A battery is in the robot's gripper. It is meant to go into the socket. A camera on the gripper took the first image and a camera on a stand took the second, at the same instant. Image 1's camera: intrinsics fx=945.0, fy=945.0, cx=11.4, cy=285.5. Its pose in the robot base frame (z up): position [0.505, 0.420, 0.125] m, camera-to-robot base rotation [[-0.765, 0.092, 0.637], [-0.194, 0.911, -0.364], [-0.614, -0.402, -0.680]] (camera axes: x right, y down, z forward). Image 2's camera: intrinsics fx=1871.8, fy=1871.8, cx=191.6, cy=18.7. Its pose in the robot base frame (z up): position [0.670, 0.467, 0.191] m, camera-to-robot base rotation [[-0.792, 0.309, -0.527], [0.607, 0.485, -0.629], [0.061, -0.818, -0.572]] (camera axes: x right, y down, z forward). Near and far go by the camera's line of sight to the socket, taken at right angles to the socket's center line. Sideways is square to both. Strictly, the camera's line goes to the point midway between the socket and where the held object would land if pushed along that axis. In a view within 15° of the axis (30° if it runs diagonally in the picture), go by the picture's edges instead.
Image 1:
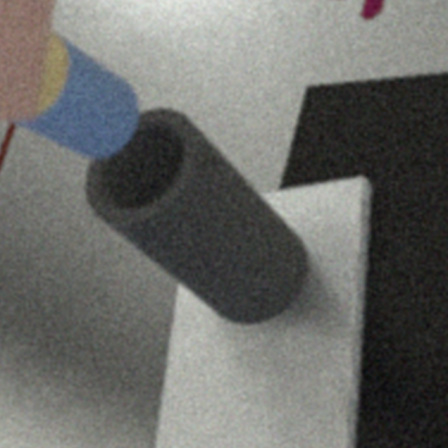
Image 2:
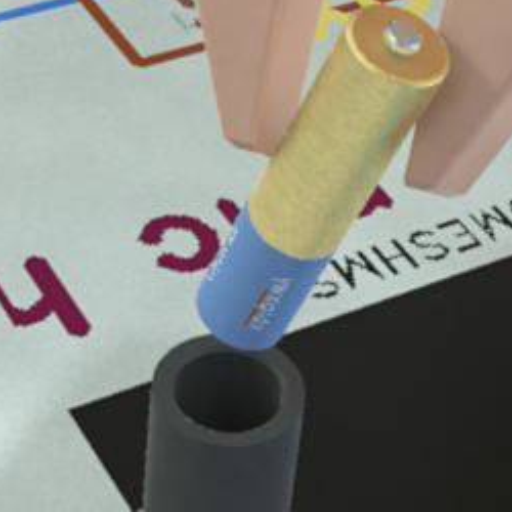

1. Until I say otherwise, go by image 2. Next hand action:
Swing the battery's rear end 16 degrees left and 8 degrees away from the camera, pivoting on its tip. Shift the battery 1.0 mm toward the camera. Then guide it straight in.
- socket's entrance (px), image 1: (139, 165)
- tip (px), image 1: (101, 117)
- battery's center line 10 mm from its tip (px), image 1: (59, 92)
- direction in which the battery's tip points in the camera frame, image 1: [0.55, 0.13, 0.82]
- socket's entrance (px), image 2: (228, 387)
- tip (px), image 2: (240, 311)
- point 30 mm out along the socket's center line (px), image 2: (249, 181)
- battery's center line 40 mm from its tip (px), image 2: (383, 70)
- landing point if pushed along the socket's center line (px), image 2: (233, 381)
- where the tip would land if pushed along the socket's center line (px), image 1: (147, 160)

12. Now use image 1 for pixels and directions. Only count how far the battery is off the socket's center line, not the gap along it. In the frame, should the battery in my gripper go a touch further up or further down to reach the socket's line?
down

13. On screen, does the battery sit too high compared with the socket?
Yes
